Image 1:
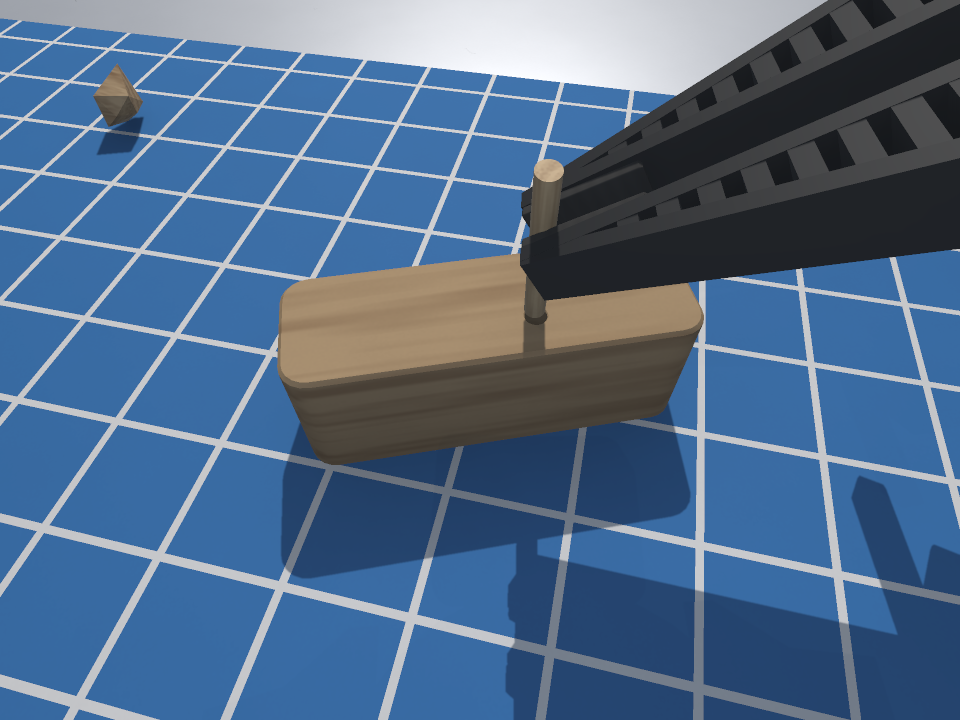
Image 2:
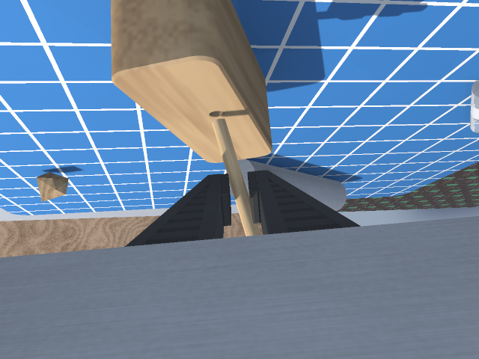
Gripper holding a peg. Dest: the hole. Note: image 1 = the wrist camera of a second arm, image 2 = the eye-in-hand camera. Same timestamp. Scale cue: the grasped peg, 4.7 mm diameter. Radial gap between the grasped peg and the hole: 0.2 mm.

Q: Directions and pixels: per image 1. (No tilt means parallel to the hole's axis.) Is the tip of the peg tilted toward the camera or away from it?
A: away
